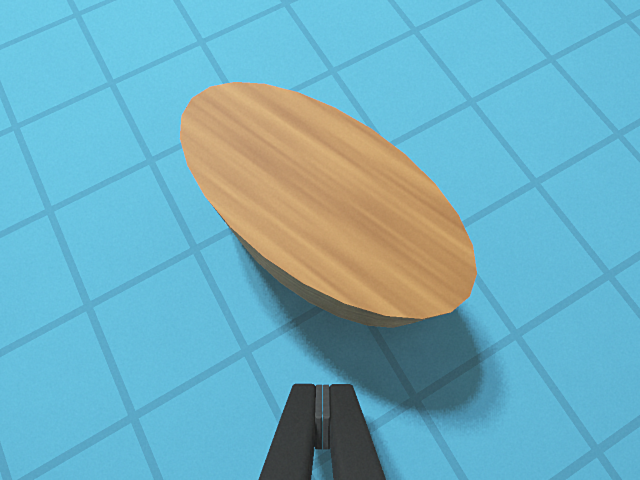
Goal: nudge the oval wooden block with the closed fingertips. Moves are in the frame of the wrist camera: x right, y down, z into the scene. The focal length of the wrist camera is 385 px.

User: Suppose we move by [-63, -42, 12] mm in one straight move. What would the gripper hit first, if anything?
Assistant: Nothing

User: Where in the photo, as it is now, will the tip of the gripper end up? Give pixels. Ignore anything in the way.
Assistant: [131, 257]

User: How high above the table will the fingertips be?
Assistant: 13 mm
